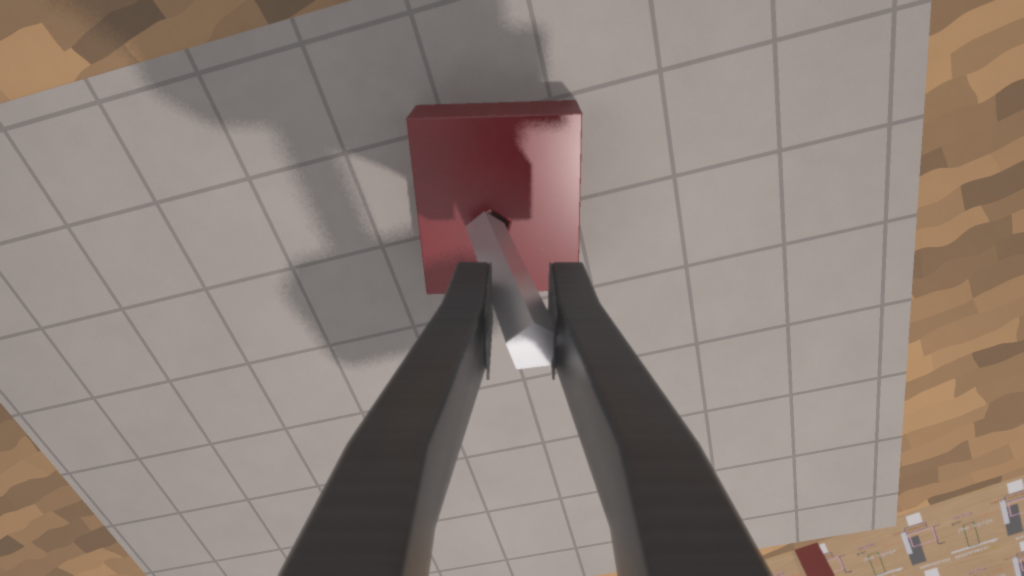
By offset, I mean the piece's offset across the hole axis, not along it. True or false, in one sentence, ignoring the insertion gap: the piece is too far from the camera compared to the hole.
False, it is not too far from the camera.
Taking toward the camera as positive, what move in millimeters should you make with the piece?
-1.0 mm
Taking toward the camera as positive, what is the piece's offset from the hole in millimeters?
1.0 mm
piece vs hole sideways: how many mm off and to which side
2.0 mm, left
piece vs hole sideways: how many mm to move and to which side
2.0 mm, right
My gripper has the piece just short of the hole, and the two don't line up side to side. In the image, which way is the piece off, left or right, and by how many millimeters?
Left, 2.0 mm
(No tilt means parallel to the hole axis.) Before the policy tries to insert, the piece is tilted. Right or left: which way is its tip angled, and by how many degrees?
Left, 12 degrees
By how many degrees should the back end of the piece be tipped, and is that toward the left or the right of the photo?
12°, toward the left.
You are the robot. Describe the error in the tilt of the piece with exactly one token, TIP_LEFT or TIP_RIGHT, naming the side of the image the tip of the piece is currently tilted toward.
TIP_LEFT
